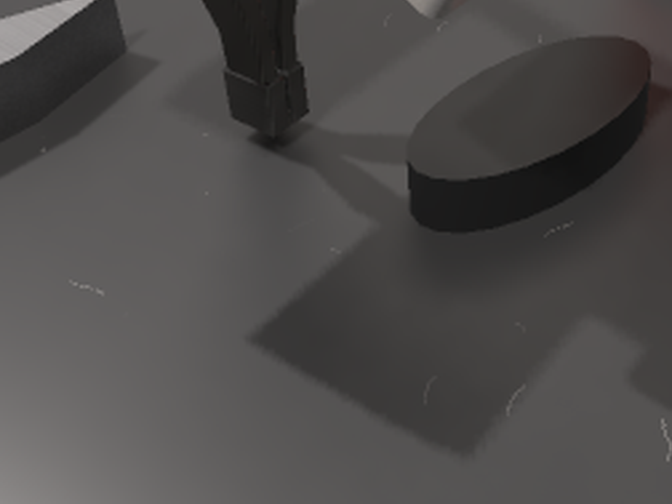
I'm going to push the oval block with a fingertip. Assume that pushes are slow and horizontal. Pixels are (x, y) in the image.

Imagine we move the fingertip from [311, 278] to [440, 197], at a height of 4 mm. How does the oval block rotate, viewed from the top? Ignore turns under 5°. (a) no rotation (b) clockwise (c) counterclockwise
a
